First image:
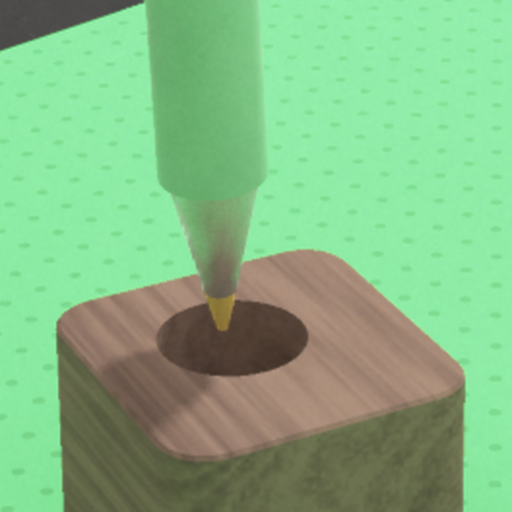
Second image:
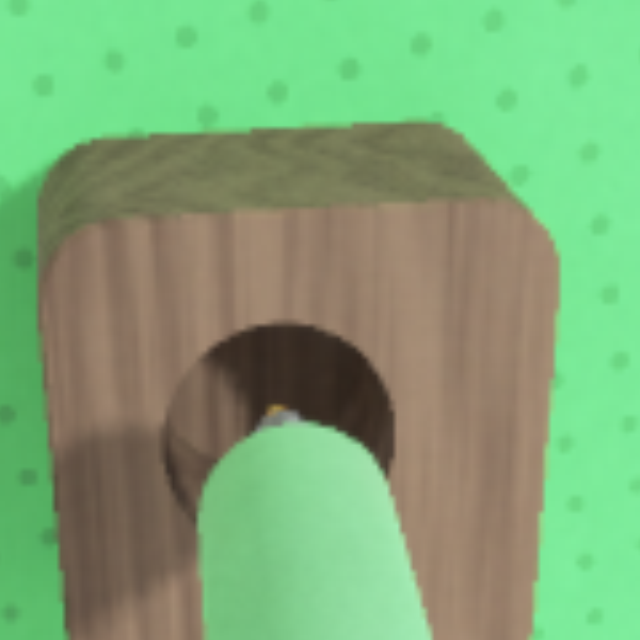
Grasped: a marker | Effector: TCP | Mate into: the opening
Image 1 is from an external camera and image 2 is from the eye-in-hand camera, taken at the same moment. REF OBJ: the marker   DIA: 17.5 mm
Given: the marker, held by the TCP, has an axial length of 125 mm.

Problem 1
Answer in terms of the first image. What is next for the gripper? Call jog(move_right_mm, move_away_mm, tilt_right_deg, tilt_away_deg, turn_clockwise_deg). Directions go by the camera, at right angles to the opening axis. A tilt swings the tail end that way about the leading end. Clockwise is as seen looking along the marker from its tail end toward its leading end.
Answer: jog(1.5, -2.8, 2, 2, 0)
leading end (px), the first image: (222, 327)
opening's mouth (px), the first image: (232, 337)
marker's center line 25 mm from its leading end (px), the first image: (214, 189)
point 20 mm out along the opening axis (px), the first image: (230, 224)
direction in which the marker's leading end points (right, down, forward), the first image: [0.03, 0.92, 0.40]
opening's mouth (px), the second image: (279, 443)
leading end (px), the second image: (277, 413)
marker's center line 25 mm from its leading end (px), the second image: (293, 508)
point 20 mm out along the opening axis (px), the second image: (301, 516)
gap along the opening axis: 0.2 mm
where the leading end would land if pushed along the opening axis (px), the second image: (276, 412)
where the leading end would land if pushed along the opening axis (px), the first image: (222, 328)
